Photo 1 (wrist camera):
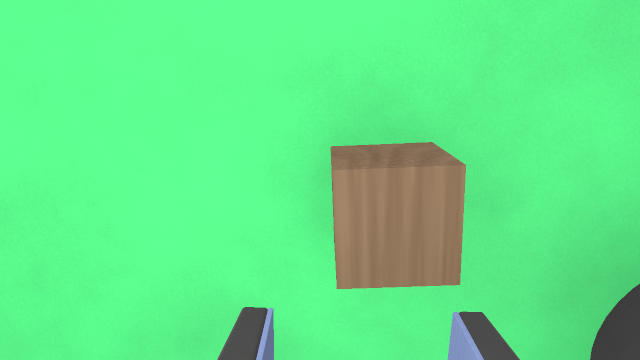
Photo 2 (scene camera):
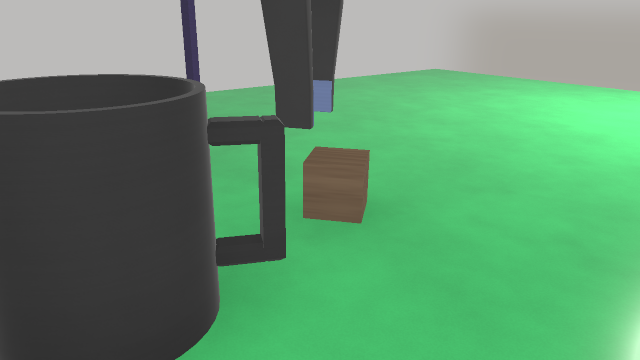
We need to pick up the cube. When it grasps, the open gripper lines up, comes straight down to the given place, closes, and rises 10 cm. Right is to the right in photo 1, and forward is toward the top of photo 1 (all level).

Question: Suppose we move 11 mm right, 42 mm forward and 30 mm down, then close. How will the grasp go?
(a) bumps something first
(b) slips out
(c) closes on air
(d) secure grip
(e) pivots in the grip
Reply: d

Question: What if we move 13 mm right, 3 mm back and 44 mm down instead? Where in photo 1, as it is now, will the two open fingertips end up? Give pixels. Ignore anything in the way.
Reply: (328, 269) and (449, 271)

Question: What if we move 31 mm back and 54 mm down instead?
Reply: (293, 323) and (401, 325)
